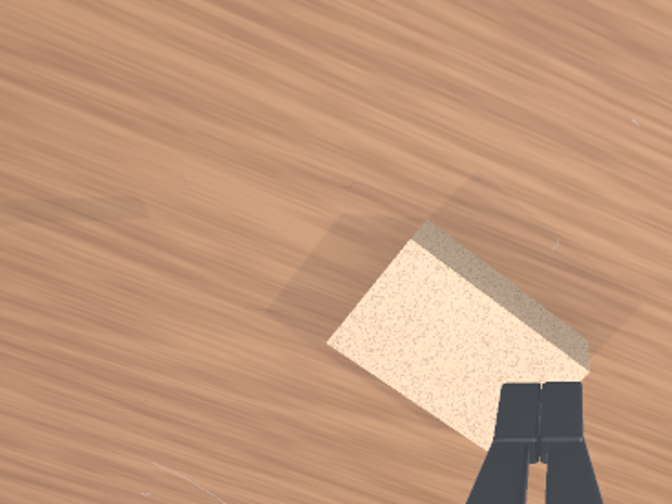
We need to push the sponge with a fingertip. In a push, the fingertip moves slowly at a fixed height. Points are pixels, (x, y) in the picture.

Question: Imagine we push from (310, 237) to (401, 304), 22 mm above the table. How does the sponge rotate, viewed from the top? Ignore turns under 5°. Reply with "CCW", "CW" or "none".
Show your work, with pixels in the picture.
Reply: In the picture, it goes mostly right.
The center of mass is at (465, 341). Projected to the push's height, it's at (461, 350).
The push's line passes through the center of mass.
Pushing right, through the center of mass, slides it with almost no turn.
Answer: none
